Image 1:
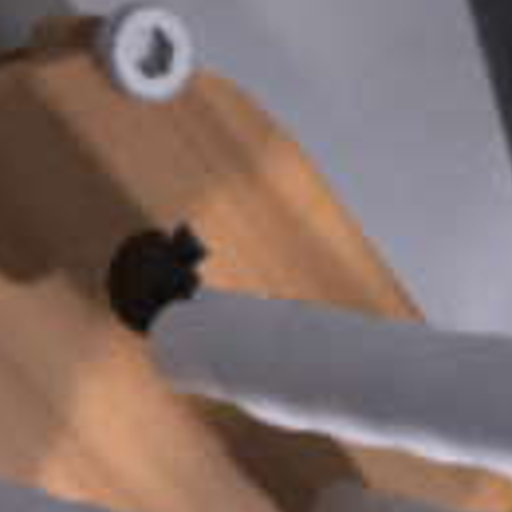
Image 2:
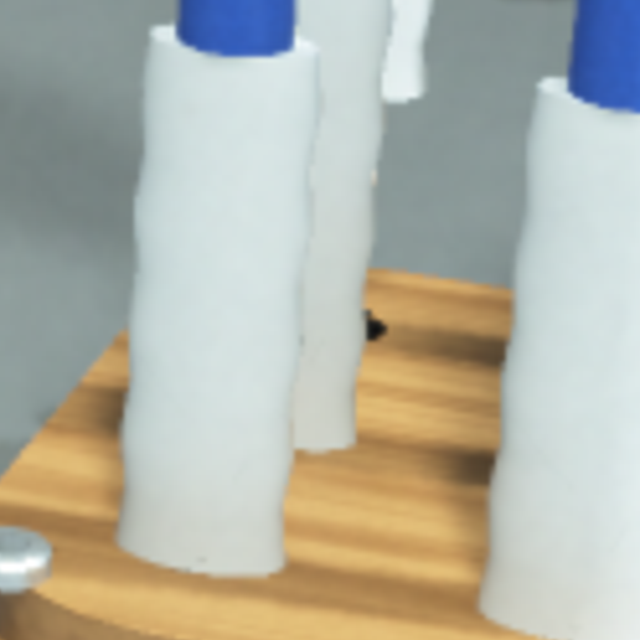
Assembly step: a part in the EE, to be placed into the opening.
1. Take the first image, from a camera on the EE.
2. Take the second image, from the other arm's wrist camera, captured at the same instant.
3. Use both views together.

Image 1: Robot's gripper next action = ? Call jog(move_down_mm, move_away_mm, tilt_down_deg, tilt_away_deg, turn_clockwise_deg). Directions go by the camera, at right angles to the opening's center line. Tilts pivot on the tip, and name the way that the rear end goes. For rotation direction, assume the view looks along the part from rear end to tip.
jog(-3.8, 3.4, 0, 0, 22)
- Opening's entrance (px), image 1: [154, 283]
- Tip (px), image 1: [184, 345]
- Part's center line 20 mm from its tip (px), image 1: [339, 374]
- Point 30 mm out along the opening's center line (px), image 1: [379, 319]
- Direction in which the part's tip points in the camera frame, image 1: [-0.59, -0.25, 0.77]
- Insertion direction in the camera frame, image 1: [-0.59, -0.25, 0.77]
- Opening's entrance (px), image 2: [343, 325]
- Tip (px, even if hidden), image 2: [336, 222]
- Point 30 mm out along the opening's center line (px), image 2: [371, 5]
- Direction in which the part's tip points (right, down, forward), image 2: [-0.04, 0.93, 0.36]
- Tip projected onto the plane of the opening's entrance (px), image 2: [326, 345]
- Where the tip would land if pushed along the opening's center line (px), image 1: [104, 330]
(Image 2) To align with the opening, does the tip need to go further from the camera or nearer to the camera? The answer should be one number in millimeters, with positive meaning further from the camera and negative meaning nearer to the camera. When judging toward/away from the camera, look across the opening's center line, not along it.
+5.0
